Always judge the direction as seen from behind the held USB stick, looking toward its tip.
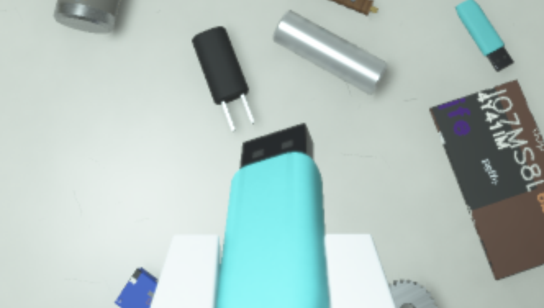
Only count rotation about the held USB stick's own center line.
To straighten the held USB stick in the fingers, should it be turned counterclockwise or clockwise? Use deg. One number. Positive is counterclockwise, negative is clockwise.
-20
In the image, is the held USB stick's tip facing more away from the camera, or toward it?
Away
